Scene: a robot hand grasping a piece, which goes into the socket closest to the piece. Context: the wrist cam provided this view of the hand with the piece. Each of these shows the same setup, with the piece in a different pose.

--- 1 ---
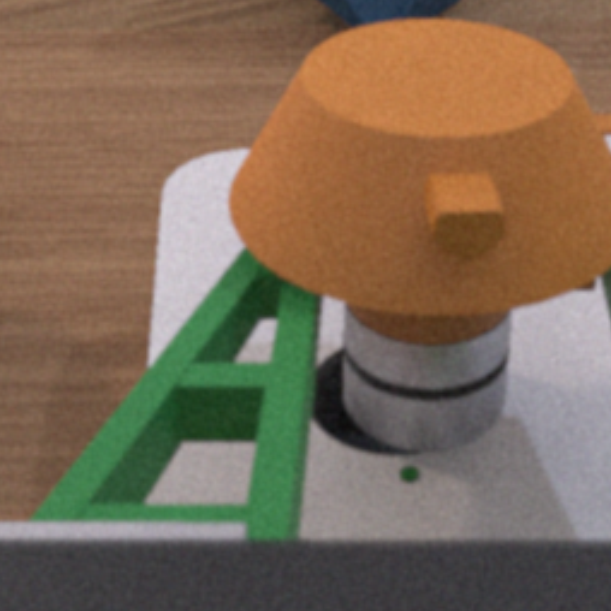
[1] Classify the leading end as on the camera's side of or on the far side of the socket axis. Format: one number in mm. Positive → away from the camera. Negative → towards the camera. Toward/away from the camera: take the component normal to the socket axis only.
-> -2
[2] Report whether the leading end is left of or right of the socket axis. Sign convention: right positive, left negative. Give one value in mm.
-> 3
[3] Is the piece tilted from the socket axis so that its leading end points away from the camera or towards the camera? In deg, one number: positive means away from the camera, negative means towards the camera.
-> -1
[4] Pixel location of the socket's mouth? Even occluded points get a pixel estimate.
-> (395, 391)
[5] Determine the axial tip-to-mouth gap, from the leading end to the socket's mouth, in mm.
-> 0

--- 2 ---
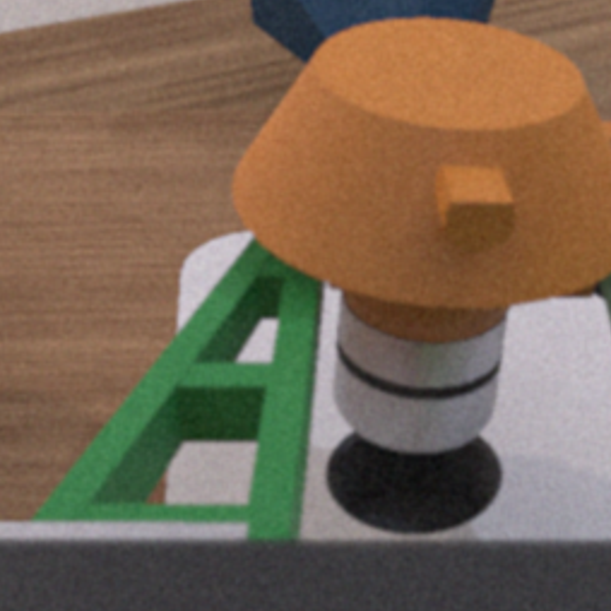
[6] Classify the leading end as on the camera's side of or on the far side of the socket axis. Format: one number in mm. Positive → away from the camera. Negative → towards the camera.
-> 0
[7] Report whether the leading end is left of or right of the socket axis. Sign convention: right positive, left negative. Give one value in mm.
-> 0
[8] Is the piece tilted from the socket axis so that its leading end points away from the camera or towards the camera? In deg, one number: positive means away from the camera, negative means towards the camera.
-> 0
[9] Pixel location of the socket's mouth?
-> (413, 471)
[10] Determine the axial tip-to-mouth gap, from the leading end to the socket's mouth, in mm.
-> 9

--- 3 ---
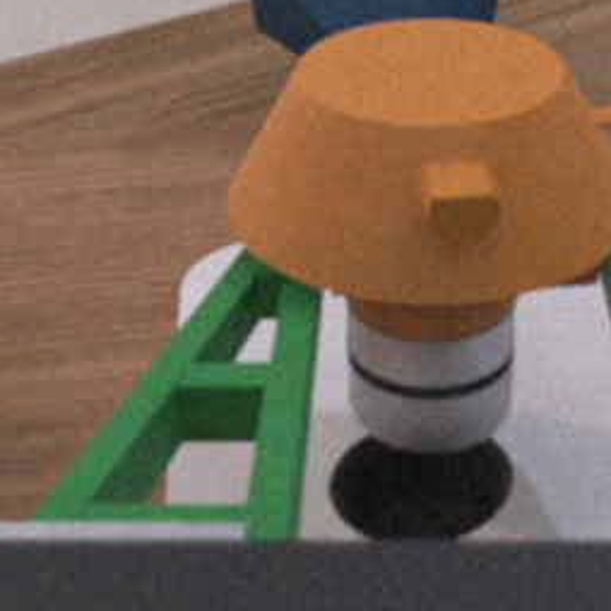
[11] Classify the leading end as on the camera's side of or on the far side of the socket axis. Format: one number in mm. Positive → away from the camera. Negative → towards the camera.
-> 5
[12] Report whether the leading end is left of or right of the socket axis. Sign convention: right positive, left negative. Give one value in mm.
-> 2
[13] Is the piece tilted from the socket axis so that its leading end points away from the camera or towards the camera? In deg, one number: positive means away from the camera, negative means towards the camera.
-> 0
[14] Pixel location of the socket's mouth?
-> (420, 478)
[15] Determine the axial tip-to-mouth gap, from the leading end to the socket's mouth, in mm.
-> 6

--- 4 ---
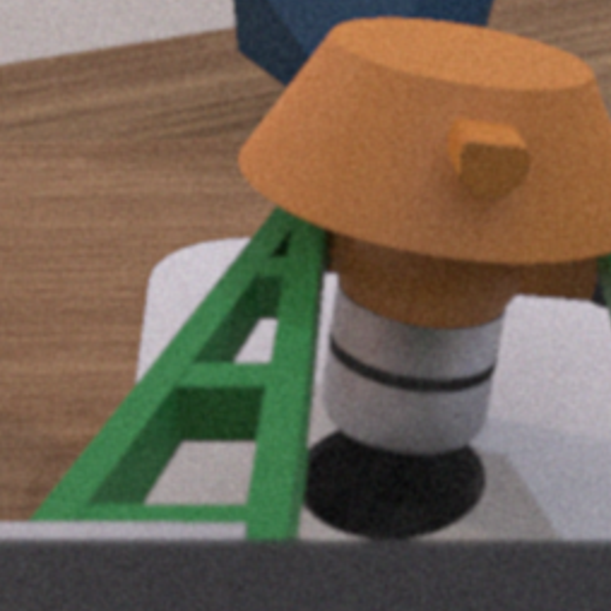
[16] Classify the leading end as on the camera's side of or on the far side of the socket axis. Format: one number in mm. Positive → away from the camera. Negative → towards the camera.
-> 5
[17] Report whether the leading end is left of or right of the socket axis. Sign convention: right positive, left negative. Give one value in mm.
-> 1
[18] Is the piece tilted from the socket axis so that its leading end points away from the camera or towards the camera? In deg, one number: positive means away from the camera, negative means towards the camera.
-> -6
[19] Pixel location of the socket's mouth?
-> (390, 475)
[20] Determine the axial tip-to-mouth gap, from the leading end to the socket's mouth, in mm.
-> 4

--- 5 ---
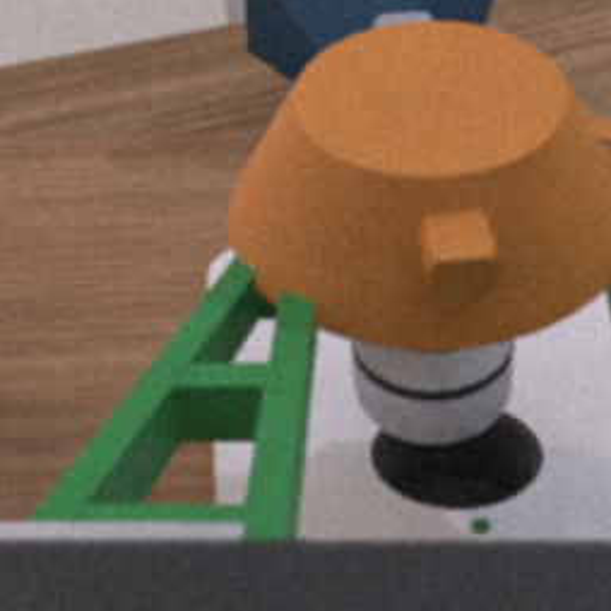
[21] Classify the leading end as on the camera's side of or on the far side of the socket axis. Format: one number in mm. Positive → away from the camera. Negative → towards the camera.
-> -1
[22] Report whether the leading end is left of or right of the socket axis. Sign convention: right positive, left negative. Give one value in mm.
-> -3
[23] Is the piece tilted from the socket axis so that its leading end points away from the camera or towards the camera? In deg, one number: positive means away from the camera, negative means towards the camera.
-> 12
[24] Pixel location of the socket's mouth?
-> (456, 452)
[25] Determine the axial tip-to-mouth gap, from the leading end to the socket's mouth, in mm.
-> 9
